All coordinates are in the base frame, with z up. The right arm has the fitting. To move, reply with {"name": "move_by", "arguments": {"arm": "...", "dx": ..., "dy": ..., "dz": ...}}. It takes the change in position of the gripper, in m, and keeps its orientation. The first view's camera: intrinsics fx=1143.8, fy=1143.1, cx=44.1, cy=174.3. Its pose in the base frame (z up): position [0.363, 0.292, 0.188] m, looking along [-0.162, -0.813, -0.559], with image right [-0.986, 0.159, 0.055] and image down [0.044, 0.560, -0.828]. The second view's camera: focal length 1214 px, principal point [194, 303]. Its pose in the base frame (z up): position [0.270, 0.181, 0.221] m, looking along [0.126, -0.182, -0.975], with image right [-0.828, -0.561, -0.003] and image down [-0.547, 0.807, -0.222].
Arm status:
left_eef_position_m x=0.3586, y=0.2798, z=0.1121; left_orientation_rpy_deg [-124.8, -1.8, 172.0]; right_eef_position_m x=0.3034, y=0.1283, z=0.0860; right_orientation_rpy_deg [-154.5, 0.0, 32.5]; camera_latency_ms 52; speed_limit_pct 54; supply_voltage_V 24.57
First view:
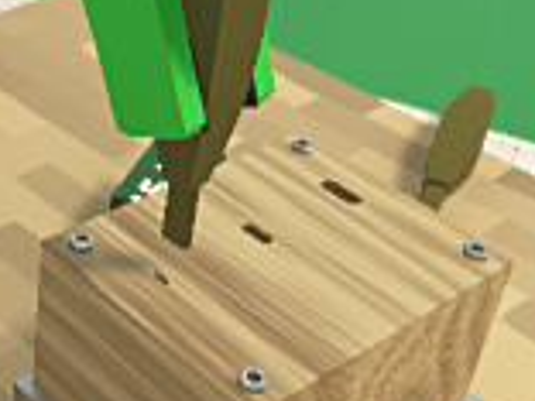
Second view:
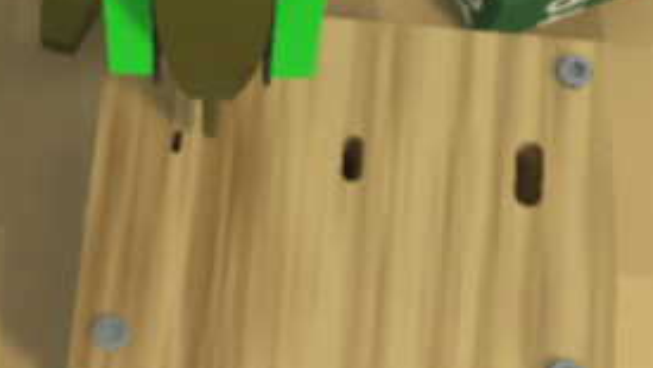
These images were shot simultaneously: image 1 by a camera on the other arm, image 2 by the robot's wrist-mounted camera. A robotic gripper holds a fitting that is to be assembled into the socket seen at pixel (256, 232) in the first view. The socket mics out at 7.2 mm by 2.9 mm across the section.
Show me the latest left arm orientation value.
[-124.8, -1.8, 172.0]
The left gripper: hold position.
{"name": "move_by", "arguments": {"arm": "left", "dx": 0.0000, "dy": 0.0000, "dz": 0.0000}}
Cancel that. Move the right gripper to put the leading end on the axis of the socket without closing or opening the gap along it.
{"name": "move_by", "arguments": {"arm": "right", "dx": -0.0194, "dy": -0.0082, "dz": 0.0000}}
